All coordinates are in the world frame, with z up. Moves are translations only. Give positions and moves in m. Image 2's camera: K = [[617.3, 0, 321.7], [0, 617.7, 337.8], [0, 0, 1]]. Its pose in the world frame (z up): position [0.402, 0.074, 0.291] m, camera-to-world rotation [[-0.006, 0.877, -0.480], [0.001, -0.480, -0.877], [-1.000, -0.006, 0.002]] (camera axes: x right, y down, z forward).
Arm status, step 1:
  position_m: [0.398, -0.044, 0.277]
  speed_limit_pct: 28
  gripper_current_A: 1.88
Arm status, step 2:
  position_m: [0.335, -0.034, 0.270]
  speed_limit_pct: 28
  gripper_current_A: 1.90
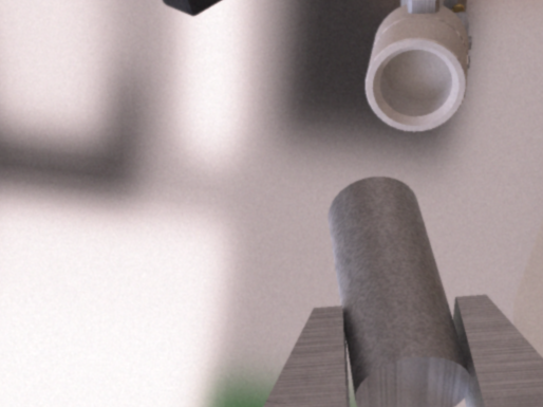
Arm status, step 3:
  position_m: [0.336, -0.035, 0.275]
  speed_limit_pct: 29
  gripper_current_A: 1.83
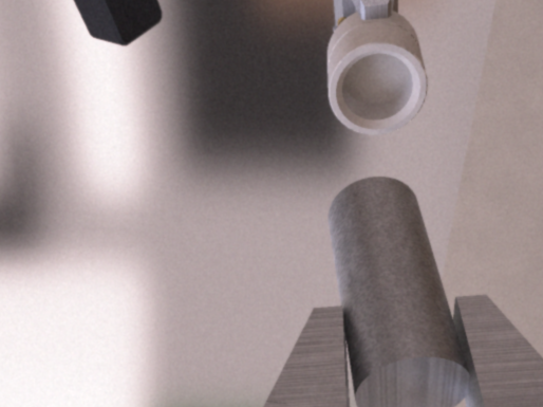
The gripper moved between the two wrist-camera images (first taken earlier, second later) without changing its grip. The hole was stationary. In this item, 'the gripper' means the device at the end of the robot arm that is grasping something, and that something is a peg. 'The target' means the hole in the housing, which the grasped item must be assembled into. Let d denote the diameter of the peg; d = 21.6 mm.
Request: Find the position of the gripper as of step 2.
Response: [0.335, -0.034, 0.270]

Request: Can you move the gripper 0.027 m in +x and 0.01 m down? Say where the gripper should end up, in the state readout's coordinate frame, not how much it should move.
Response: [0.363, -0.035, 0.265]
